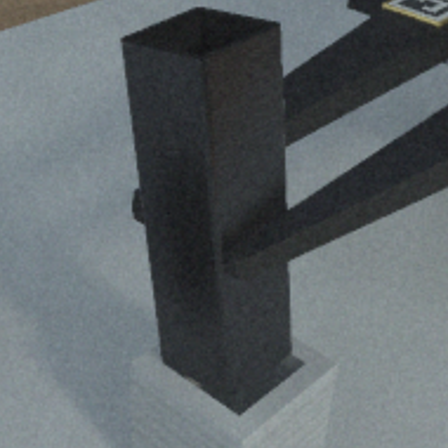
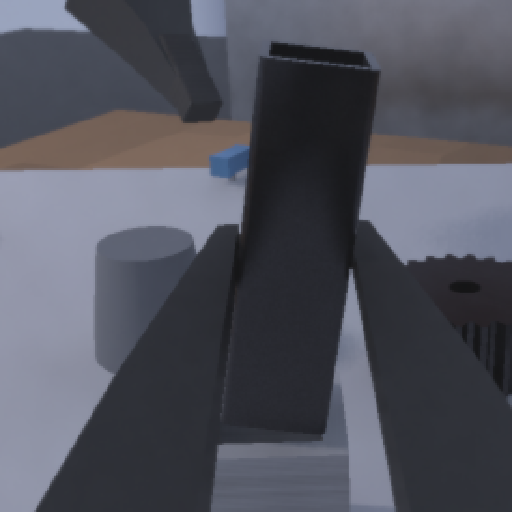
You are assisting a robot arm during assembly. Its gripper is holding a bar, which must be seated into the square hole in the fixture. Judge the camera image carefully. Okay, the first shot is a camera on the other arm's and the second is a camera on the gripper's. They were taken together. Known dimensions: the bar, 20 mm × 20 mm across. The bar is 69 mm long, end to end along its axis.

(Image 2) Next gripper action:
Swing the bar's rear end 9° left, pivoting on its tip. Shift the bar 1.5 mm left and 0.8 mm towards the camera. Then push it straight in.
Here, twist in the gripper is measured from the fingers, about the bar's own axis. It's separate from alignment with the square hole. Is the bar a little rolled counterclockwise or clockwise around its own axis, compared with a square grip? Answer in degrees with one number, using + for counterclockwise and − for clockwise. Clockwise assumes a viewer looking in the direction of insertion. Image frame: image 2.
-1
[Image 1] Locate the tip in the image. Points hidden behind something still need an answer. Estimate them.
[226, 355]
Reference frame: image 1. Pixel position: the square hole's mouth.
[234, 363]
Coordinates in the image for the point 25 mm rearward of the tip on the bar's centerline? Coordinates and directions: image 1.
[218, 252]
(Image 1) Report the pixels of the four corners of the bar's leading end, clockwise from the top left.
[158, 360], [223, 316], [295, 350], [230, 400]
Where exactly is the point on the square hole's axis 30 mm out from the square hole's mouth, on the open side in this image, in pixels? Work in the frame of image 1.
[243, 247]
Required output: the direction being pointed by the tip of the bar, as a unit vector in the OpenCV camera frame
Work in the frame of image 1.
[0.10, 0.83, 0.54]
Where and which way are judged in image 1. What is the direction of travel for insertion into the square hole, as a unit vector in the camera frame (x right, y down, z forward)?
[-0.01, 0.78, 0.63]
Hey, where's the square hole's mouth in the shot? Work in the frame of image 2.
[267, 412]
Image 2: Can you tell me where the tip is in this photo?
[274, 402]
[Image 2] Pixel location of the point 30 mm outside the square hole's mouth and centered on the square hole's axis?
[260, 273]
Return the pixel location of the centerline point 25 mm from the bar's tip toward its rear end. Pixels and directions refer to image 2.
[289, 287]
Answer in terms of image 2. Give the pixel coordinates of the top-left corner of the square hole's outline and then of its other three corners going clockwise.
[217, 386], [318, 383], [323, 441], [209, 444]
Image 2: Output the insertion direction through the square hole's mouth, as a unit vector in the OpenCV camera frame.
[0.03, 0.93, 0.36]
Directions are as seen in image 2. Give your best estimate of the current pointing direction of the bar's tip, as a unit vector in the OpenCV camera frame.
[-0.11, 0.93, 0.36]
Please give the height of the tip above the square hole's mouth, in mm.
1.7
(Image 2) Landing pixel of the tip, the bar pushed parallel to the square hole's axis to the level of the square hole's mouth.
[274, 409]
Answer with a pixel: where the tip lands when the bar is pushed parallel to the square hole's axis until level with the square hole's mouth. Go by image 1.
[226, 361]
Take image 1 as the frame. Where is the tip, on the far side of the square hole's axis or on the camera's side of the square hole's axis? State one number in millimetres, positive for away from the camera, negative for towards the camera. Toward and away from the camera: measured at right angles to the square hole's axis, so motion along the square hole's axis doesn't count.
0.2
